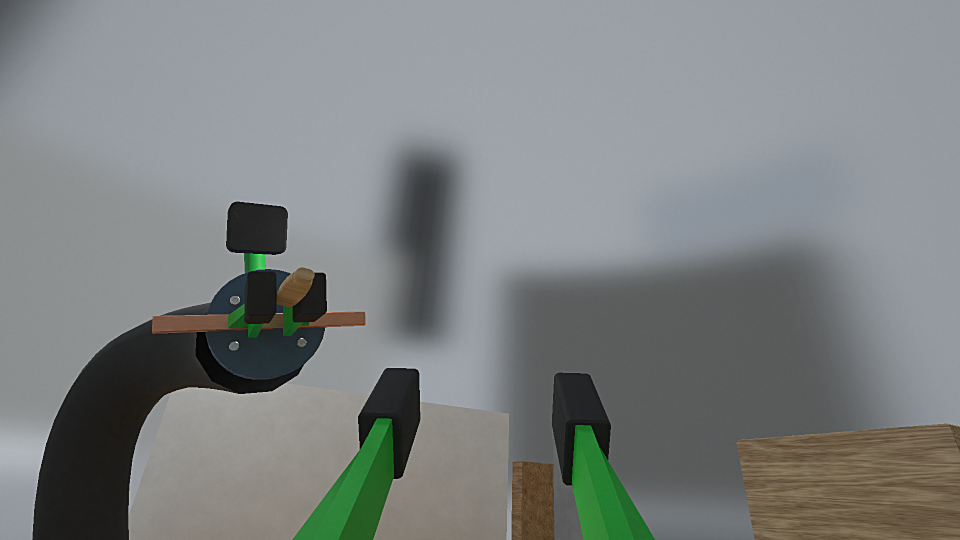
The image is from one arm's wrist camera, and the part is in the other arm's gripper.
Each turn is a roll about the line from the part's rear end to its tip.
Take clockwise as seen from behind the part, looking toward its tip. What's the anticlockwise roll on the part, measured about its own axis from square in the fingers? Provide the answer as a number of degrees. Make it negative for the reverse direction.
15
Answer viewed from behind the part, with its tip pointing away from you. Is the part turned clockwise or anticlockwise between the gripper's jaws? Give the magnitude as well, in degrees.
15 deg anticlockwise
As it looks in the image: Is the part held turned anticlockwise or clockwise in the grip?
clockwise
